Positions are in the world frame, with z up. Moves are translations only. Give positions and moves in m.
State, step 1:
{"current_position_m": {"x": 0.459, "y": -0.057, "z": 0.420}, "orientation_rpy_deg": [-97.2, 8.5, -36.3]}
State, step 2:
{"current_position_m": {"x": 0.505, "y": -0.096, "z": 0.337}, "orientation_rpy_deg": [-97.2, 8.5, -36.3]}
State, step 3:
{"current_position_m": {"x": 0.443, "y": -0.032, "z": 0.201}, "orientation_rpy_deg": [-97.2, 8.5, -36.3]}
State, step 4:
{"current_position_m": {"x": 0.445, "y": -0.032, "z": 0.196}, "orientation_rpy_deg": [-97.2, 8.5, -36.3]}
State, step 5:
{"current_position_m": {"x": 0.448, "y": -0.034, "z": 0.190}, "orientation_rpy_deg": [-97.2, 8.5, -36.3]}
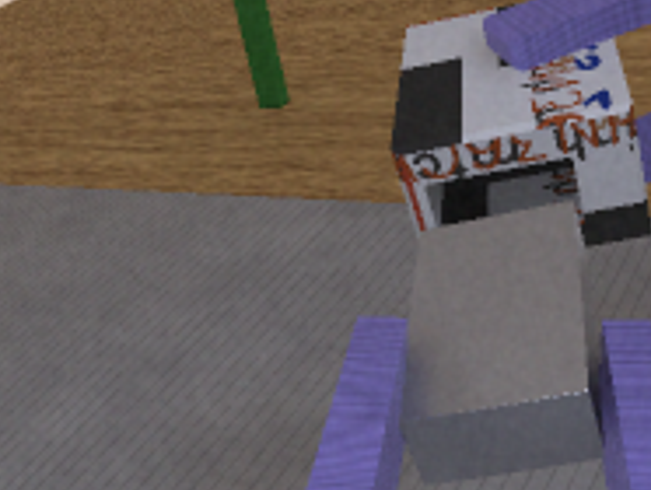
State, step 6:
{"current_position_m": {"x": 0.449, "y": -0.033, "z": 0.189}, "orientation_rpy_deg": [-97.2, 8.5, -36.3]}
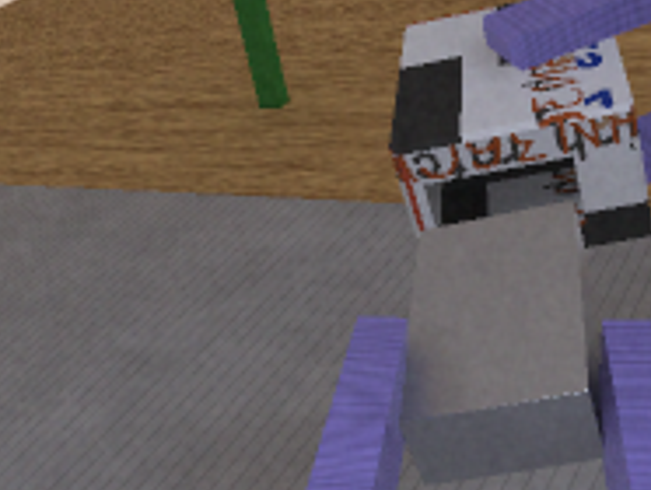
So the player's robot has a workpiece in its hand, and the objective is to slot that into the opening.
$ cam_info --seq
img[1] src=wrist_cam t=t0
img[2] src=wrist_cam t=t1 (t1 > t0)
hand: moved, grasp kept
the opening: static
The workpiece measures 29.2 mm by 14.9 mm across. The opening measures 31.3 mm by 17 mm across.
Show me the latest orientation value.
[-97.2, 8.5, -36.3]
